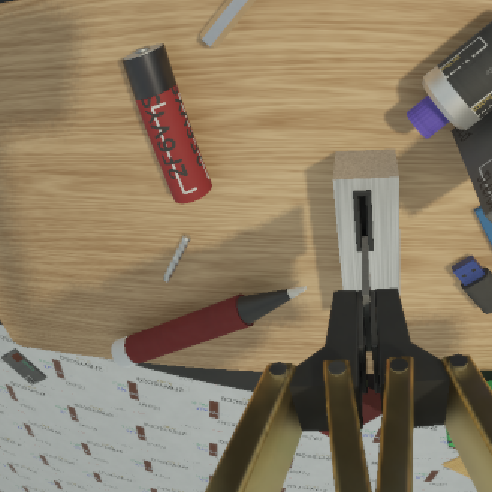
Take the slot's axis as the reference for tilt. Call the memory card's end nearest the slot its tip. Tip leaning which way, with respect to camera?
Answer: Away from the camera.
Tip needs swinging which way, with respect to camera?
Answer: Toward the camera.
